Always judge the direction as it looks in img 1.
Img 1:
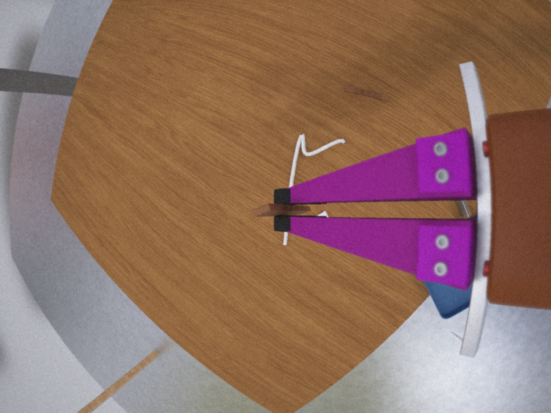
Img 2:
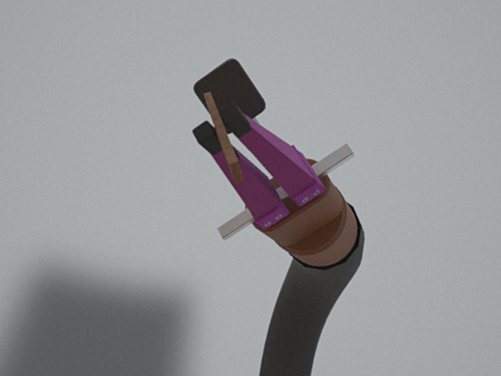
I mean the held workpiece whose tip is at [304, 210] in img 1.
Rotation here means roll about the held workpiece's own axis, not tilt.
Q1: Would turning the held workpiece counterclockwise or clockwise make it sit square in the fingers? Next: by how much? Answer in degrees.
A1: clockwise, 19°
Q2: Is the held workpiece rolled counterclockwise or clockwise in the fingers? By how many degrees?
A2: counterclockwise, 19°
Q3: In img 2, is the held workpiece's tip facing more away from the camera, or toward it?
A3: toward
